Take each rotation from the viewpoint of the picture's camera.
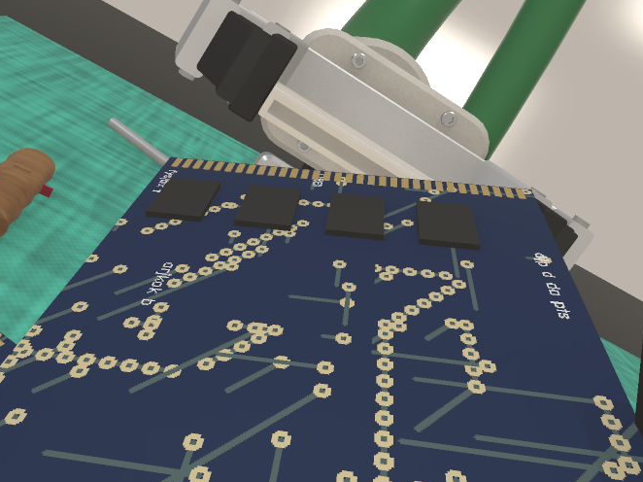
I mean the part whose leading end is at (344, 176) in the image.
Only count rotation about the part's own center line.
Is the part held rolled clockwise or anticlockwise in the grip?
clockwise
